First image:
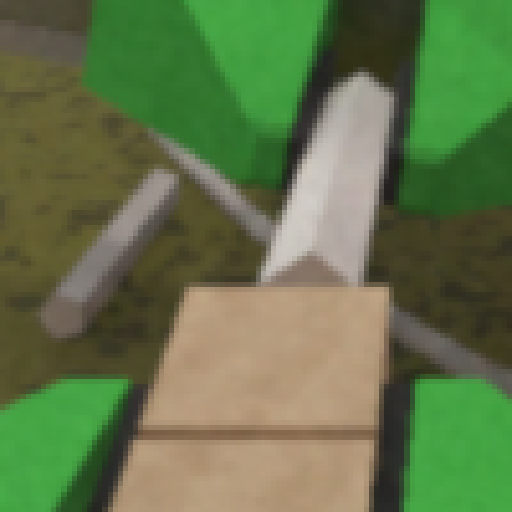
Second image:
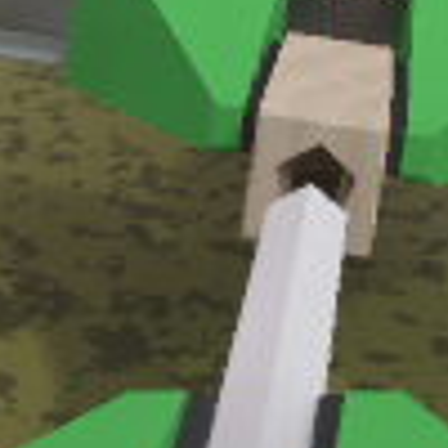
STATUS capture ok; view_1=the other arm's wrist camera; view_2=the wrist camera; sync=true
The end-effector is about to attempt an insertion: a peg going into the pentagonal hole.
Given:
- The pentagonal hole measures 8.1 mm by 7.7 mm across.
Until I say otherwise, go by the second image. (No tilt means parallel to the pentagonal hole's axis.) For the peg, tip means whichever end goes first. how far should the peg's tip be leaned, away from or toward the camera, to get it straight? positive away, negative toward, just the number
+7°
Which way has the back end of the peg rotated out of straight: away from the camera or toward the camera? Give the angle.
Away from the camera, 7°
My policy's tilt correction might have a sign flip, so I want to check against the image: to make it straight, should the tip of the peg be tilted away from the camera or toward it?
The tip should be tilted away from the camera.
